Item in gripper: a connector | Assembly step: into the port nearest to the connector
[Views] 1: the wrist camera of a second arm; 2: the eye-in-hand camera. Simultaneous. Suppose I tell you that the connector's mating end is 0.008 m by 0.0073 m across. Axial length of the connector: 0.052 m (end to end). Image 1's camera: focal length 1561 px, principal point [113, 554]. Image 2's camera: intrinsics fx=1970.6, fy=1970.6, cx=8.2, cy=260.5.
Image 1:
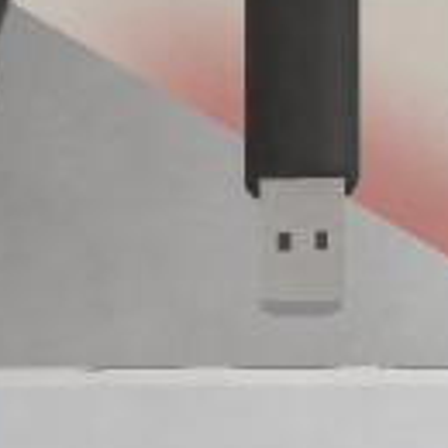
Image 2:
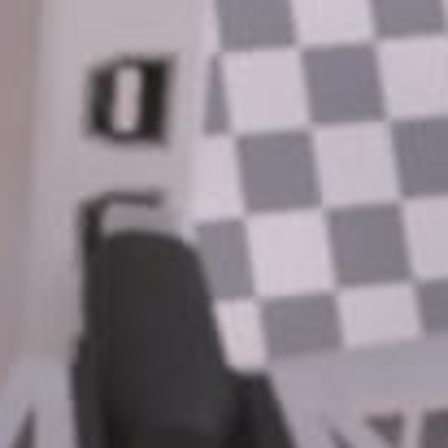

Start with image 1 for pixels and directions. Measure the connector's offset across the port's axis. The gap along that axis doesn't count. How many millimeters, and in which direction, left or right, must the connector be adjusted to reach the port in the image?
1.5 mm, left
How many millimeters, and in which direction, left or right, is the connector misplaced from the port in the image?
1.5 mm, right
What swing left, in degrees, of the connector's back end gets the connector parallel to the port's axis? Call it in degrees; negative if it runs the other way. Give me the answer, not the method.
-1
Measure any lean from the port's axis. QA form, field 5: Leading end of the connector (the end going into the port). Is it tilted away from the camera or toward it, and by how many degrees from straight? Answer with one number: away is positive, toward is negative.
-11°
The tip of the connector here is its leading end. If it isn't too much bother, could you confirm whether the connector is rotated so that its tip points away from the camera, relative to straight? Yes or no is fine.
No
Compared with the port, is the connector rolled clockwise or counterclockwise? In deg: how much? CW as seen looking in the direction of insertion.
5 degrees clockwise
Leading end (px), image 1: [301, 308]
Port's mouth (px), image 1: [284, 368]
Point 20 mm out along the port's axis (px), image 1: [287, 159]
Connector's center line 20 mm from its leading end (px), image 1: [301, 106]
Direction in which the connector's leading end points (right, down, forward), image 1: [-0.01, 1.00, -0.06]
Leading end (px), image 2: [134, 241]
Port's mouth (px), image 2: [119, 235]
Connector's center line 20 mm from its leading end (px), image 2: [146, 313]
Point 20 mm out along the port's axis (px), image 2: [170, 307]
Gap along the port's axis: 5.8 mm
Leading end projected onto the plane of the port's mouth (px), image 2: [120, 221]
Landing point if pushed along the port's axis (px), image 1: [300, 368]
